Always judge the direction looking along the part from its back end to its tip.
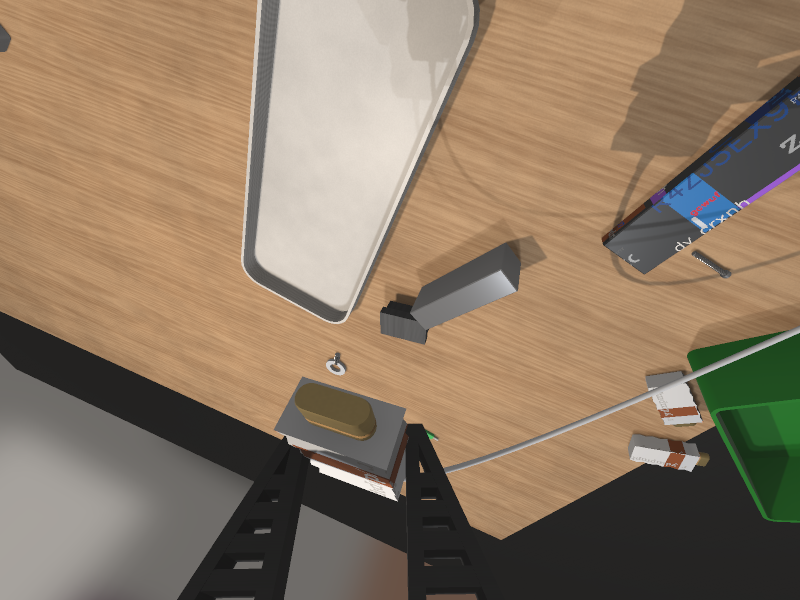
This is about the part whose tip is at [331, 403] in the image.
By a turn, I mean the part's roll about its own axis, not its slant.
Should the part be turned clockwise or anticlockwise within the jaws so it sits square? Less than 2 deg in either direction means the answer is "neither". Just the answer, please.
clockwise

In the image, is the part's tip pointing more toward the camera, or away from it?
toward

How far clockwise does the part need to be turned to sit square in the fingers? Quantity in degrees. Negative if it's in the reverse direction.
19
